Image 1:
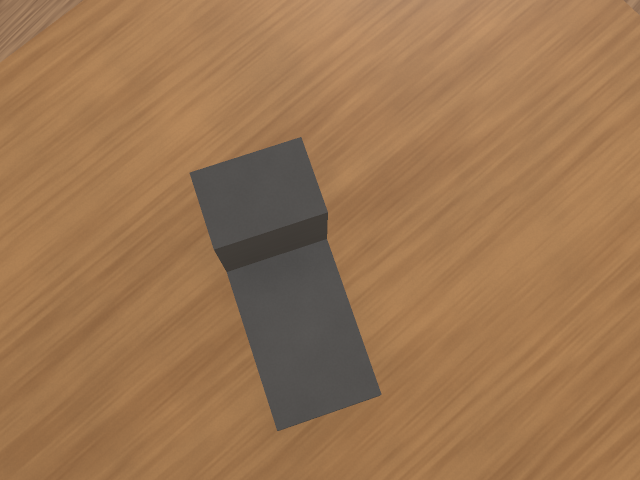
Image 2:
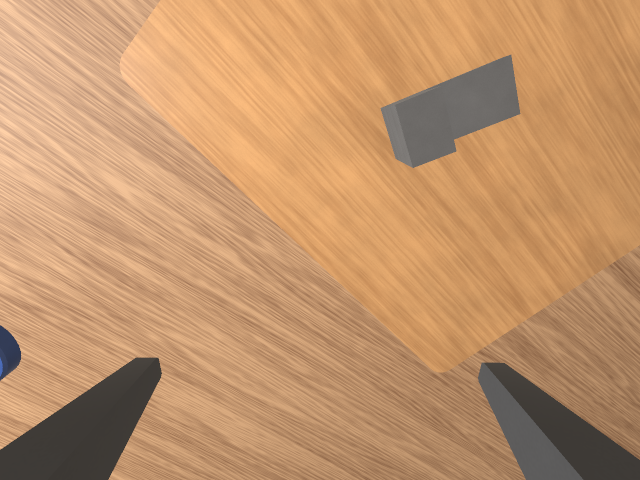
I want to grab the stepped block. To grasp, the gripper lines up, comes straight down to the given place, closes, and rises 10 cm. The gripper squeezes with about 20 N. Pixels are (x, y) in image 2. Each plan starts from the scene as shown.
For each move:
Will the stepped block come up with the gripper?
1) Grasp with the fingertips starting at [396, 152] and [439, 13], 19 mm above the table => No
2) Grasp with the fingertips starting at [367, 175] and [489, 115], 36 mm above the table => Yes
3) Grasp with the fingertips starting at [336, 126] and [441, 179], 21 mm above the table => No
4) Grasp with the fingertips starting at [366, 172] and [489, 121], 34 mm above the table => Yes
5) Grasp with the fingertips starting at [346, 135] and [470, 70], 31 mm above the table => Yes
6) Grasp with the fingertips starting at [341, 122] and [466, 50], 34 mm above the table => No
